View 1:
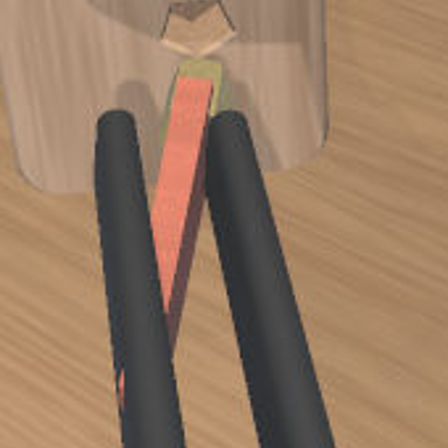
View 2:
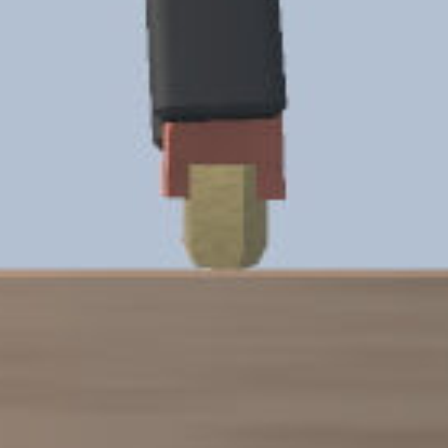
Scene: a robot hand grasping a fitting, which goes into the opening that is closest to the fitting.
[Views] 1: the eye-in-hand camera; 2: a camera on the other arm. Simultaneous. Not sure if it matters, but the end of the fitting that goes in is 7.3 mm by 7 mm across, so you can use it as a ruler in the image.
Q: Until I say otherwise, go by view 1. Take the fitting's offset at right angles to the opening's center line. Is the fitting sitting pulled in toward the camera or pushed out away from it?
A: Pushed out away from the camera, 3.7 mm.
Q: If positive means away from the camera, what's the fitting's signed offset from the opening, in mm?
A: +3.7 mm
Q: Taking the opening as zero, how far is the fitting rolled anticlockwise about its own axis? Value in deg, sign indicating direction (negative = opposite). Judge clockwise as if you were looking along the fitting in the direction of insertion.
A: -2.9
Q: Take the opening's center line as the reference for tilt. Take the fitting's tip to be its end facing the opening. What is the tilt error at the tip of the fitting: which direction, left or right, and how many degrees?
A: Right, 16.7°
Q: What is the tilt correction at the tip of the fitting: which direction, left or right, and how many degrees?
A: Left, 16.7°
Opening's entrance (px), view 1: (197, 27)
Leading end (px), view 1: (203, 76)
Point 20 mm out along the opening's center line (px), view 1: (229, 161)
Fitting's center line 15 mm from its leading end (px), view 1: (183, 180)
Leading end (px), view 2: (222, 264)
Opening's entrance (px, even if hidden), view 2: (180, 306)
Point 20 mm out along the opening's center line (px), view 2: (169, 83)
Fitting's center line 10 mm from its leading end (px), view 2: (222, 150)
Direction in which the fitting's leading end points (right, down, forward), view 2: [0.00, 1.00, 0.01]
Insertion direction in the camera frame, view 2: [0.00, 0.96, -0.28]
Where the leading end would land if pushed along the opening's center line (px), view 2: (224, 306)
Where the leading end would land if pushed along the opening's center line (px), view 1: (198, 54)
